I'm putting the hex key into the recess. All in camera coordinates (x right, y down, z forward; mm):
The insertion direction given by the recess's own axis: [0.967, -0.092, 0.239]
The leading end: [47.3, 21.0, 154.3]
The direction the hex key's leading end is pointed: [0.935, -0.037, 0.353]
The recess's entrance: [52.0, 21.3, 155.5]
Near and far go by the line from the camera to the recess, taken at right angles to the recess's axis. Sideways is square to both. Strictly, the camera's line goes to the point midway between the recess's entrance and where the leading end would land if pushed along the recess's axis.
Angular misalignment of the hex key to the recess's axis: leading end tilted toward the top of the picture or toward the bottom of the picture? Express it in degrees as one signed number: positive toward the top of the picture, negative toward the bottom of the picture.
-2
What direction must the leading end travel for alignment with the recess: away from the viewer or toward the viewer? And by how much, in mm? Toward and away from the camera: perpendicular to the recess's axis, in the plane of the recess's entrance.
0.2 mm away
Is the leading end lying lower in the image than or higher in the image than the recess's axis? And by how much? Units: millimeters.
0.8 mm higher
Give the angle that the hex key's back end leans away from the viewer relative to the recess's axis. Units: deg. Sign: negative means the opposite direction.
-7
